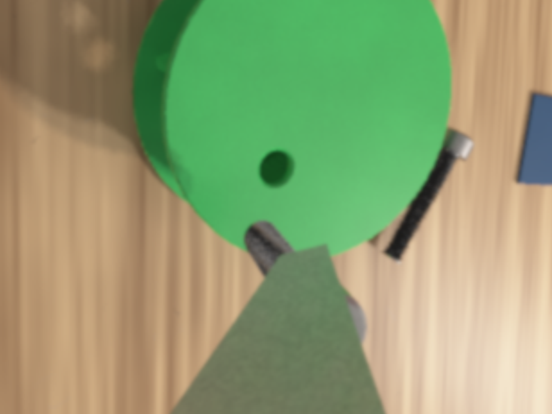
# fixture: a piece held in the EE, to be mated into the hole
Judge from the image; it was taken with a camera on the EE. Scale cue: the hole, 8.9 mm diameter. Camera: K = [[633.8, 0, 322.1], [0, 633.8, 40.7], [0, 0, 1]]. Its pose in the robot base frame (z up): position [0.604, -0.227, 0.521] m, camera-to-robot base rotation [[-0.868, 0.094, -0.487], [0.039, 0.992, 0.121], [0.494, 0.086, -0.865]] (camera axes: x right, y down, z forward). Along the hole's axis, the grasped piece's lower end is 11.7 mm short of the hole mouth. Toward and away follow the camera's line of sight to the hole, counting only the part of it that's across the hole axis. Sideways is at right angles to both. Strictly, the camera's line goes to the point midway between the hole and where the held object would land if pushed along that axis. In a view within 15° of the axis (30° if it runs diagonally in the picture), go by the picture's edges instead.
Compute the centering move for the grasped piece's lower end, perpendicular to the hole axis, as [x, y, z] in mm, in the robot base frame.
[-10.2, -10.8, 0.0]
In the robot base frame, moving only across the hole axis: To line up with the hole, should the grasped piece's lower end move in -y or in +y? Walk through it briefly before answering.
Move down in the image ≈ -14.9 mm, along [0.69, 0.73, 0.00]
Move away from the camera ≈ -0.1 mm, along [-0.73, 0.69, 0.00]
y: -14.9 × 0.73 + -0.1 × 0.69 = -10.9 mm
So: -y
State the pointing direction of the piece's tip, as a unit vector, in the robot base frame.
[-0.18, 0.08, -0.98]
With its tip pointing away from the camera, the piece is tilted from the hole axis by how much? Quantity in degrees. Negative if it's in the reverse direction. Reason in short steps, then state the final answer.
Tip at [260, 237]
10 mm back along its center line: [271, 252]
If it were straight, that would be at [279, 254]
The difference has a component of 7.2 px towards the camera
At about 3.97 px/mm, that's 7.2 / 3.97 = 1.8 mm
Its back end leans asin(1.8 / 10) = 10° that way, so its tip points away from the camera
So: 10
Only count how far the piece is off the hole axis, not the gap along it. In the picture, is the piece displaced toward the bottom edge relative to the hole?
Yes
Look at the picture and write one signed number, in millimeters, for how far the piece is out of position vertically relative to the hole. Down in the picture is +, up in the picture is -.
+14.9 mm
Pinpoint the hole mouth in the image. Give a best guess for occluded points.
[276, 168]
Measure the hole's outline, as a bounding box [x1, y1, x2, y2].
[259, 150, 292, 185]
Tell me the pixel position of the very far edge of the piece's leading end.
[273, 246]
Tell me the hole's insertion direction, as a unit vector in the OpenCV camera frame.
[-0.49, -0.09, 0.87]
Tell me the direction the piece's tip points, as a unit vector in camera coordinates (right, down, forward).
[-0.33, -0.03, 0.94]
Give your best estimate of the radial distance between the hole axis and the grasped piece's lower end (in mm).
14.9 mm
